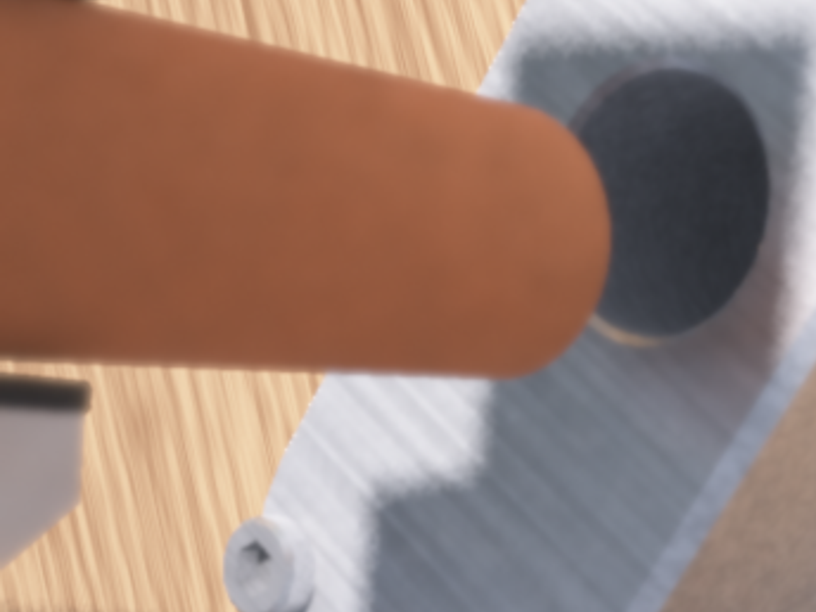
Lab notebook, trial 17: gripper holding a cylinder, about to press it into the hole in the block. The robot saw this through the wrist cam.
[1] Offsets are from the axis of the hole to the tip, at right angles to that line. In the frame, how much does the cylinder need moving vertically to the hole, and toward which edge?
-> 4.1 mm, toward the top edge
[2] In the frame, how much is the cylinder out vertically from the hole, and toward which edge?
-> 4.1 mm, toward the bottom edge
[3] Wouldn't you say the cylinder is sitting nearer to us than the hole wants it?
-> No
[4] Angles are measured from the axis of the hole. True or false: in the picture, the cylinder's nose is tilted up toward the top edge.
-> True
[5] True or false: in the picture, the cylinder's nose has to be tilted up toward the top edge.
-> False
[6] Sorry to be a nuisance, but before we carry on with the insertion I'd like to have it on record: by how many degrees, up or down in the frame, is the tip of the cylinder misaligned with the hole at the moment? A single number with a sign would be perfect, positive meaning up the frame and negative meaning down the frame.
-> +2°
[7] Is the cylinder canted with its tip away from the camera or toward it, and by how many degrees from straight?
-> Tip away from the camera, 5°
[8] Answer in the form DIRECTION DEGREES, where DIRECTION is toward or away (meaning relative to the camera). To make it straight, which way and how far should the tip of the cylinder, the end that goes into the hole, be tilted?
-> toward 5
